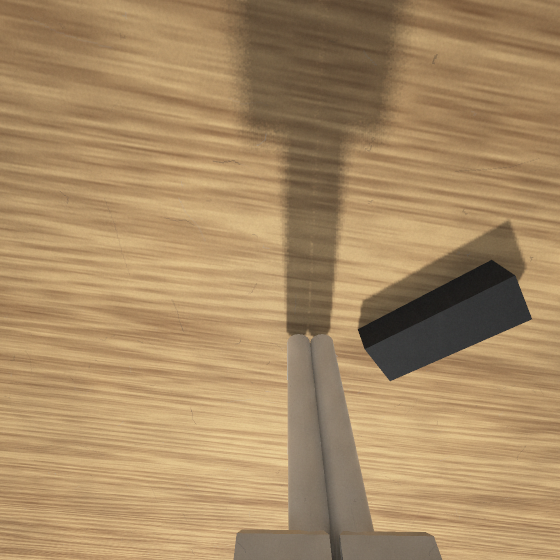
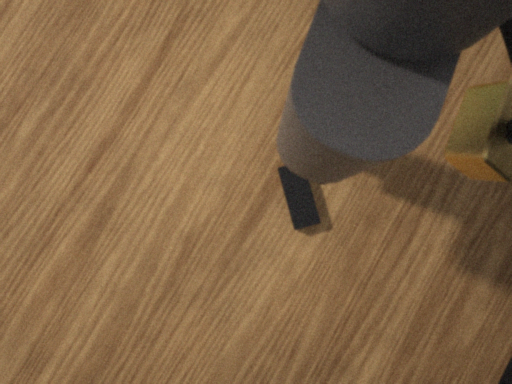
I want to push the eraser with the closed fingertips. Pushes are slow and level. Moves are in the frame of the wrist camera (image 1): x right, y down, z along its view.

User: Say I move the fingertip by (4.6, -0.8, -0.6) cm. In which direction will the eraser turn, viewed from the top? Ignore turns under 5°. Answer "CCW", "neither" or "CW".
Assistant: neither

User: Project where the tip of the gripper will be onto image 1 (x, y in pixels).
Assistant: (422, 335)

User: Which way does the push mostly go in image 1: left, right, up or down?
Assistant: right

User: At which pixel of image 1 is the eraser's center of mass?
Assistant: (437, 324)
